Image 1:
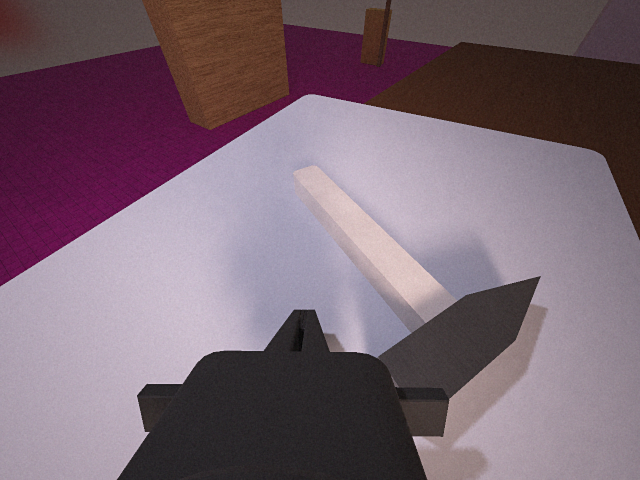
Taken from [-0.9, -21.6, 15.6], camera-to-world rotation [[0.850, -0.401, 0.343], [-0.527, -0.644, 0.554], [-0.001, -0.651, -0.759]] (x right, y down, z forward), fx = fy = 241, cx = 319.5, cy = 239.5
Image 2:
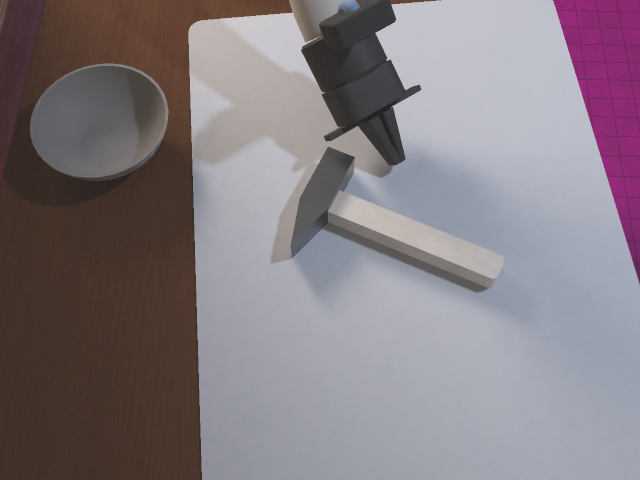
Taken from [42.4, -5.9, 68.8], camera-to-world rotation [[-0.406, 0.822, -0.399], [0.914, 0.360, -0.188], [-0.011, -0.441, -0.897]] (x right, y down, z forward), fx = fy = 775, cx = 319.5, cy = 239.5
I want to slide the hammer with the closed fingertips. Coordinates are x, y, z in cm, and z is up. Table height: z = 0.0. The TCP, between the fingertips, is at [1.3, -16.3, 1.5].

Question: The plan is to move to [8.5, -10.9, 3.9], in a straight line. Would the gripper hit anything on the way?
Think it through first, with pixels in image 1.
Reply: Path of the gripper's tip: [304, 321] to [350, 199]
Height above the table: 1.5 cm to 3.9 cm
Nothing is in the way.
Answer: No.

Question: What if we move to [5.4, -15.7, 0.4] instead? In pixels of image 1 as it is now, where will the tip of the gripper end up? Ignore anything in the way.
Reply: [352, 290]
